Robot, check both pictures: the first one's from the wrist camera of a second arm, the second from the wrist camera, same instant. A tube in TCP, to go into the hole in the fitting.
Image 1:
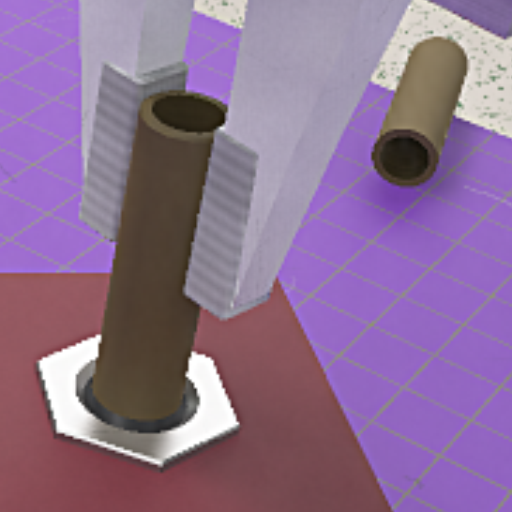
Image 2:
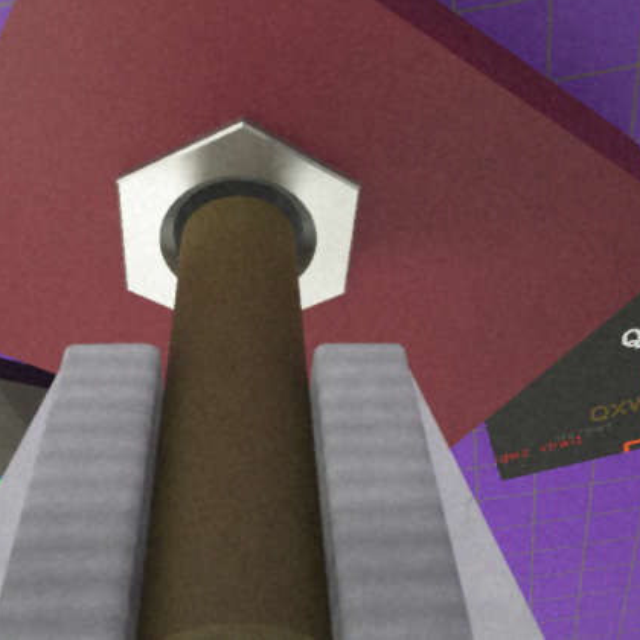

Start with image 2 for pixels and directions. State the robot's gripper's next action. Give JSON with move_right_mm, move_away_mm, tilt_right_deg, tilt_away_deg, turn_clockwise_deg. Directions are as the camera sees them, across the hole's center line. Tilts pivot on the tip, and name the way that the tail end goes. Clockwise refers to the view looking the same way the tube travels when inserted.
{"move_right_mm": 0.0, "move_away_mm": 0.0, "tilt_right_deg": 0, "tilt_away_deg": 0, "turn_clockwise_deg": 0}
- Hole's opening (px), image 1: [136, 391]
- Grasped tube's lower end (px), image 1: [137, 391]
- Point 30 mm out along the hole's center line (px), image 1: [166, 236]
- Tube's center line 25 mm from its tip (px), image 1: [161, 262]
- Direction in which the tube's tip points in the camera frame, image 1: [-0.10, 0.84, 0.53]
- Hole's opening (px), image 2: [238, 242]
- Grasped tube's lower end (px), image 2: [238, 243]
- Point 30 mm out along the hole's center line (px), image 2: [236, 433]
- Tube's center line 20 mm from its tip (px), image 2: [237, 357]
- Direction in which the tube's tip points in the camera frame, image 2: [-0.05, -0.59, 0.80]
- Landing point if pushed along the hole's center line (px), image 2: [238, 242]
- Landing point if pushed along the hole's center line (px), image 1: [136, 391]
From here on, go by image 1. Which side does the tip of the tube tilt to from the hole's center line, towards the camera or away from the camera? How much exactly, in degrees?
0.0°
